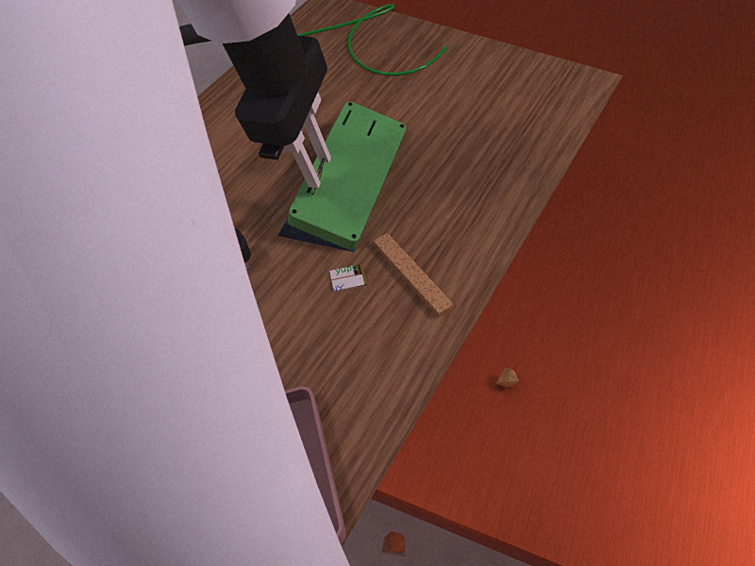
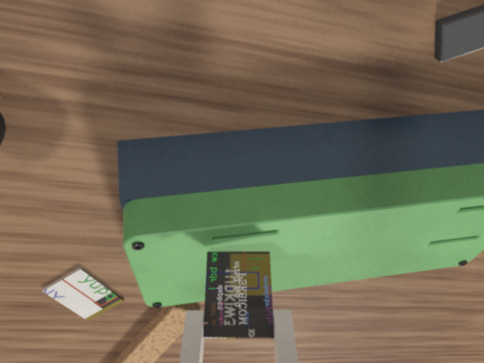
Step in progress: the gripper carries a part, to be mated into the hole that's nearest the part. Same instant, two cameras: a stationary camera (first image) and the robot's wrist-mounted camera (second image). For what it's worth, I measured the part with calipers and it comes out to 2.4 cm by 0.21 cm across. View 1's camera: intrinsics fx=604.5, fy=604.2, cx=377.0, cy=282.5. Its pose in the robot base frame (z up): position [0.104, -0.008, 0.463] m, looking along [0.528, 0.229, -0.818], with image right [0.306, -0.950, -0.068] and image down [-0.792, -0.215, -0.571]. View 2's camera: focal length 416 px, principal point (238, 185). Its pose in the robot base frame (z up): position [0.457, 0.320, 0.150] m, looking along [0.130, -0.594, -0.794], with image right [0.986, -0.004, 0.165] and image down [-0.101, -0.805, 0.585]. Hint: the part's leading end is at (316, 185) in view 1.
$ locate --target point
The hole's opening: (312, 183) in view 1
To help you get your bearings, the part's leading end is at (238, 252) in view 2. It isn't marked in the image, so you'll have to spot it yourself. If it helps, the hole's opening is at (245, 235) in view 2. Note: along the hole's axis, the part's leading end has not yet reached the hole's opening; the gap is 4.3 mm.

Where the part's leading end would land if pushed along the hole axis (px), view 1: (315, 187)
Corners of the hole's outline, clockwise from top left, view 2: (213, 237), (277, 230), (276, 233), (213, 241)
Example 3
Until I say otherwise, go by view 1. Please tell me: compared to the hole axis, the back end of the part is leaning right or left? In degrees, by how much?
Left, 2 degrees
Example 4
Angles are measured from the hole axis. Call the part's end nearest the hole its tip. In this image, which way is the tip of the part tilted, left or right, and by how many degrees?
Right, 2 degrees
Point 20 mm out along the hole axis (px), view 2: (255, 285)
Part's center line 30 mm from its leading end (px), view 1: (319, 169)
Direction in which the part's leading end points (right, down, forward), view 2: [0.00, -0.81, 0.58]
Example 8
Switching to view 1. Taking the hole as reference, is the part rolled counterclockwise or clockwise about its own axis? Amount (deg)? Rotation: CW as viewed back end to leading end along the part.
Counterclockwise, 3 degrees
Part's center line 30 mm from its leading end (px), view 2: (238, 332)
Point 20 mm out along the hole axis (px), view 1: (315, 170)
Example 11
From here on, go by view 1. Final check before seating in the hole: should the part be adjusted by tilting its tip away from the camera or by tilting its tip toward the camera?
It should be adjusted by tilting its tip 9° toward the camera.
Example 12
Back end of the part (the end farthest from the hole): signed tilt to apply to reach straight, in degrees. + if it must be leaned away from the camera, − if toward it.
9°
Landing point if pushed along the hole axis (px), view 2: (236, 242)
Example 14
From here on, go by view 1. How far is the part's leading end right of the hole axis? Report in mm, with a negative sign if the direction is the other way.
+4.0
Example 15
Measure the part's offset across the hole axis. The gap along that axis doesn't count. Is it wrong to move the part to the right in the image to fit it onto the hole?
Yes
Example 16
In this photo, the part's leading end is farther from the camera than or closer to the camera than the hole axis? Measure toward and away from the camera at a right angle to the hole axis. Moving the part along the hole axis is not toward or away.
Closer
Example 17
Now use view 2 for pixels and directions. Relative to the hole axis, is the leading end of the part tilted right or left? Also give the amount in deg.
Right, 9 degrees
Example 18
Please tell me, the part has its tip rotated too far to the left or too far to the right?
Too far to the right.
